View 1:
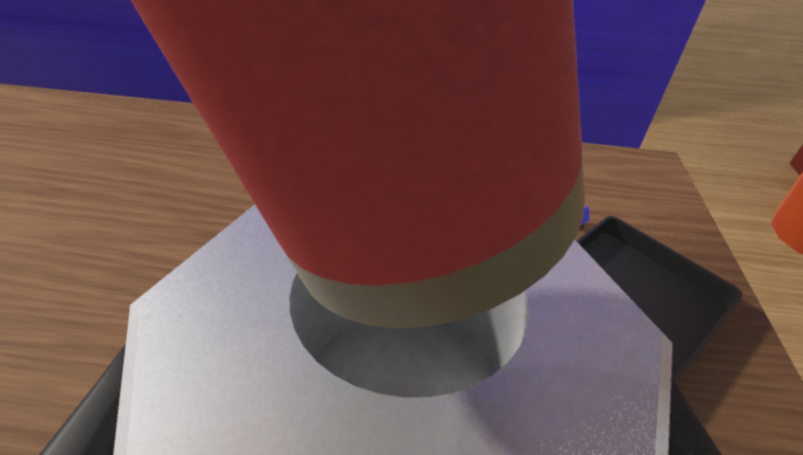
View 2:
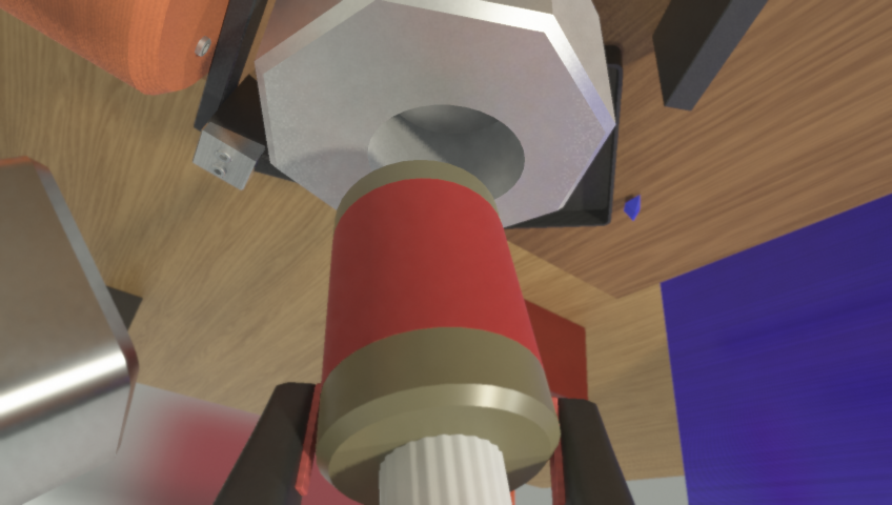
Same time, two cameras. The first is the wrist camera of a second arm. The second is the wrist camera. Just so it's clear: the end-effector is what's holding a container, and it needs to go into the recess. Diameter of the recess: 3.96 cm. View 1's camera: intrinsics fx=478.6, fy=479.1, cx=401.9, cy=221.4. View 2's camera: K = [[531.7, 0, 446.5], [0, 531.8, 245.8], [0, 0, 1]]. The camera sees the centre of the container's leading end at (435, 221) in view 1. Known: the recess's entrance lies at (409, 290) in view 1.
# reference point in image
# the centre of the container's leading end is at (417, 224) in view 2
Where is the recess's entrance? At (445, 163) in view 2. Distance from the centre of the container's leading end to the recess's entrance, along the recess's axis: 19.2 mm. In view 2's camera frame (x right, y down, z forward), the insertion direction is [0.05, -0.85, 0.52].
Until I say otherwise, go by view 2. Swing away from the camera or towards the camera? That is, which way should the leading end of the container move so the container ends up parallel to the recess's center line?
towards
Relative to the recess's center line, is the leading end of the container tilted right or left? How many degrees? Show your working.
Leading end at (417, 224)
50 mm back along its center line: (436, 417)
If it were straight, that would be at (395, 448)
The difference has a component of 37.8 px right
At about 5.72 px/mm, that's 37.8 / 5.72 = 6.6 mm
Its tail end leans asin(6.6 / 50) = 8° that way, so its leading end points left
Answer: left, 8 deg
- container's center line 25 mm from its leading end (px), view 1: (377, 40)
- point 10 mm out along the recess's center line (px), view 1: (412, 245)
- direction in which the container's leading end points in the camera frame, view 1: [0.28, 0.74, 0.61]
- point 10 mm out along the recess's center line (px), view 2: (443, 194)
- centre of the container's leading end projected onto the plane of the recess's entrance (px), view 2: (423, 161)
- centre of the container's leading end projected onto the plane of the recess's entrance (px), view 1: (424, 315)
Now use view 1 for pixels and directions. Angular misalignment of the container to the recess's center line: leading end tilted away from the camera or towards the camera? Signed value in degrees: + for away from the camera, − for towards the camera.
2
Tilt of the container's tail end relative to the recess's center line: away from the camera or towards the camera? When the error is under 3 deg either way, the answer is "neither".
neither
